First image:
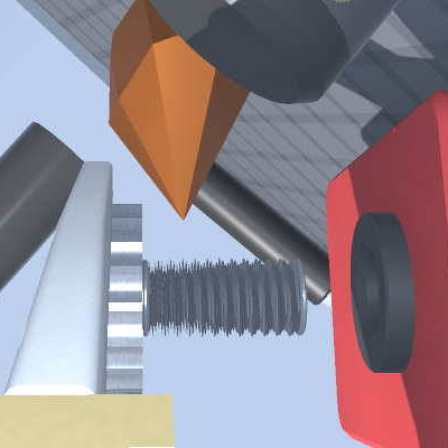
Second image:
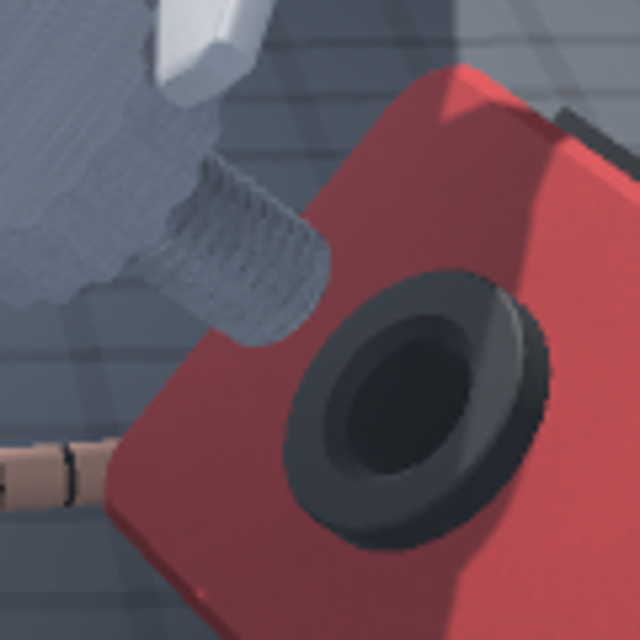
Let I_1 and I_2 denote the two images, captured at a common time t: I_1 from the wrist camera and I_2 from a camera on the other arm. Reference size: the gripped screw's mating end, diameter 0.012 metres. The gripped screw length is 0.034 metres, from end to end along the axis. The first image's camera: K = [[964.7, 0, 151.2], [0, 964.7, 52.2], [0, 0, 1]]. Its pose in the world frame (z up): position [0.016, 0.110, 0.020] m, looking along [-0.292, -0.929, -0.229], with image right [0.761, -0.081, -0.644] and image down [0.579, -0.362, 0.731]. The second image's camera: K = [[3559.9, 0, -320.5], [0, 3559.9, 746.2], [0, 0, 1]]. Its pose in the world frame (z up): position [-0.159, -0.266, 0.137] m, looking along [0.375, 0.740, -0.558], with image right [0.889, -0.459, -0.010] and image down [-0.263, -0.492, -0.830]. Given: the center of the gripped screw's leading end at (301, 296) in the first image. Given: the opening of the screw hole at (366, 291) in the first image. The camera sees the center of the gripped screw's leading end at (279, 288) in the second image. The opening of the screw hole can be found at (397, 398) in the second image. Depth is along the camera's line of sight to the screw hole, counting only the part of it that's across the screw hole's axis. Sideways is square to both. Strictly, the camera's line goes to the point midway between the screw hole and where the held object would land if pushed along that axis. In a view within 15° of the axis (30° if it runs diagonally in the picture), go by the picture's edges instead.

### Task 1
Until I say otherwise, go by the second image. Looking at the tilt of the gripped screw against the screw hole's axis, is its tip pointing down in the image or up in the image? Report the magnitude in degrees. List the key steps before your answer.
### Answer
Tip at (279, 288)
30 mm back along its center line: (48, 119)
If it were straight, that would be at (48, 119)
The difference has a component of 0.0 px up in the image
At about 12.59 px/mm, that's 0.0 / 12.59 = 0.0 mm
Its tail end leans asin(0.0 / 30) = 0° that way
So: 0 degrees

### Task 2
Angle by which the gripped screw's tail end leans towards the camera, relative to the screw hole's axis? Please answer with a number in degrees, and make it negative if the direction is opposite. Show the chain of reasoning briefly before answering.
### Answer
Tip at (279, 288)
30 mm back along its center line: (48, 119)
If it were straight, that would be at (48, 119)
The difference has a component of 0.0 px away from the camera
At about 7.06 px/mm, that's 0.0 / 7.06 = 0.0 mm
Its tail end leans asin(0.0 / 30) = 0° that way
So: 0

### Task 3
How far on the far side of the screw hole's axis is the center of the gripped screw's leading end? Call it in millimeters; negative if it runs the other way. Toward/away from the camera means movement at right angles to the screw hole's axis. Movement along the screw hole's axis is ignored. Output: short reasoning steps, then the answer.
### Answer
The second image: tip at (279, 288), screw hole at (397, 398)
The first image: tip at (301, 296), screw hole at (366, 291)
Let g be the gap along the axis, d the offset away from the second image's camera, and s the offset downward in the second image
s ≈ -1.6 mm
In the second image it looks 13.7 mm out along the axis: 0.74 g + 0.67 d = 13.7
In the first image it looks 10.0 mm out along the axis: 0.97 g - 0.22 d + 0.02 s = 10.0
Solving: g = 12.0 mm, d = 7.2 mm
So: 7.2
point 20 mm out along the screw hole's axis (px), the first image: (243, 291)
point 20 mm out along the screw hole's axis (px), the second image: (251, 292)
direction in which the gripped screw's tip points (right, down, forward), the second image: [0.72, 0.38, 0.58]
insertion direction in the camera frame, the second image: [0.72, 0.38, 0.58]
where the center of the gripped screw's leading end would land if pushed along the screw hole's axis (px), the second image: (363, 350)
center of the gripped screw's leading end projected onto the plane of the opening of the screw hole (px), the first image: (377, 296)

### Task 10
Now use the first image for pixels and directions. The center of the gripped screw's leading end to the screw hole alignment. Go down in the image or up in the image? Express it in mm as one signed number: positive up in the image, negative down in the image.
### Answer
0.8
